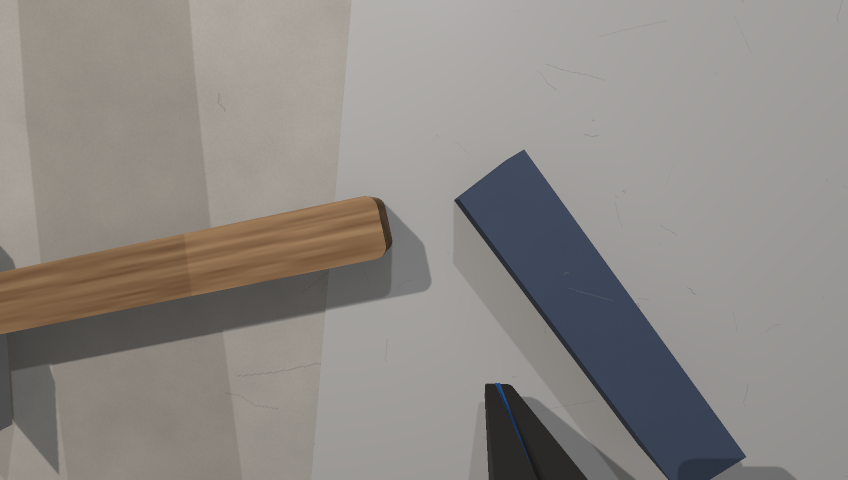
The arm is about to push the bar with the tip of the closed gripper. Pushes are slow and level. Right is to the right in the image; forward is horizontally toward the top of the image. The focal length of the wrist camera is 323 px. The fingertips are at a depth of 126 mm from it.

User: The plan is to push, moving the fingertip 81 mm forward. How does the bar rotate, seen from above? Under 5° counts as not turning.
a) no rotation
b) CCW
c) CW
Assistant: c

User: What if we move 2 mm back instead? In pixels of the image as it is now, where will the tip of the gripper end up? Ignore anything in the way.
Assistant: (496, 393)
